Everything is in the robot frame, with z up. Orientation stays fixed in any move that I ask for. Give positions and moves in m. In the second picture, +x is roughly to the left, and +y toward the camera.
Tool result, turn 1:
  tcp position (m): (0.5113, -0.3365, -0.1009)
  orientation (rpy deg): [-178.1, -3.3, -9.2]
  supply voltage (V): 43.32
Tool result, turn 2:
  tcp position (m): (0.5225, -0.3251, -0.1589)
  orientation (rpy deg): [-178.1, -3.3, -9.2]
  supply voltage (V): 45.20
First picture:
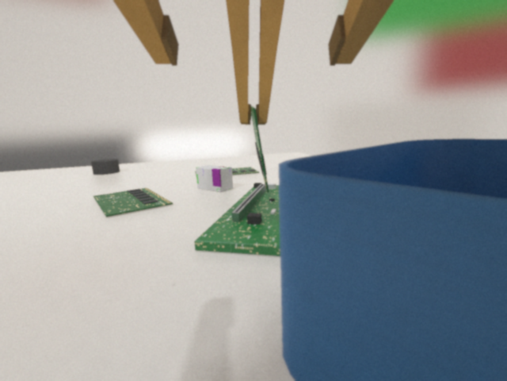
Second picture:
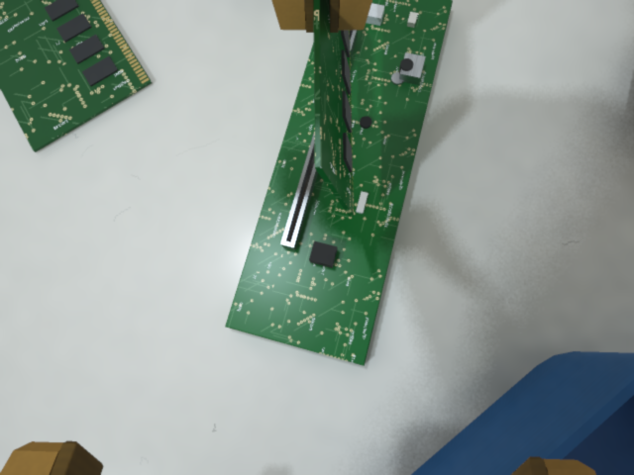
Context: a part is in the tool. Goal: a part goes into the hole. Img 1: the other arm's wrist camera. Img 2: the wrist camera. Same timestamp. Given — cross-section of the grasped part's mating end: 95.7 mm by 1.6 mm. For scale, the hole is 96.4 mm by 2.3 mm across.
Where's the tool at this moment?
(0.5225, -0.3251, -0.1589)
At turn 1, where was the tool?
(0.5113, -0.3365, -0.1009)
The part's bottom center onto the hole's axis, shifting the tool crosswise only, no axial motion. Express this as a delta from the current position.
(0.0123, 0.0057, 0.0000)
